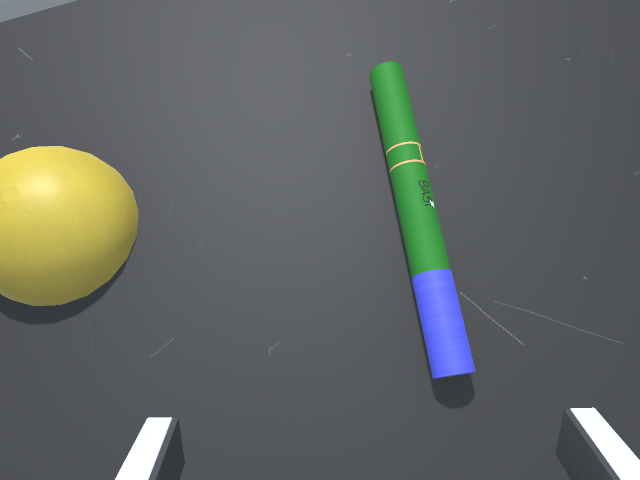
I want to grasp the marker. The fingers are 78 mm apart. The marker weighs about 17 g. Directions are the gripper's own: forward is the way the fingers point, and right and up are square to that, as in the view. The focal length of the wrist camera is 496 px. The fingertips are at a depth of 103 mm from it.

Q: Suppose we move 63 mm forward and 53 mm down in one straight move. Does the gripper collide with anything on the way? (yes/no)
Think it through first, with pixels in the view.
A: Path of the gripper's tip: (370, 435) to (349, 425)
Height above the table: 94 mm to 12 mm
Nothing is in the way.
Answer: no

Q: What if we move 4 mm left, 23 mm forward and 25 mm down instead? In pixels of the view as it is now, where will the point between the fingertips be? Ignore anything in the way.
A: (346, 446)

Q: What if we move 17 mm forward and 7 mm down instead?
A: (362, 408)

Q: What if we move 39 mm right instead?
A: (559, 431)
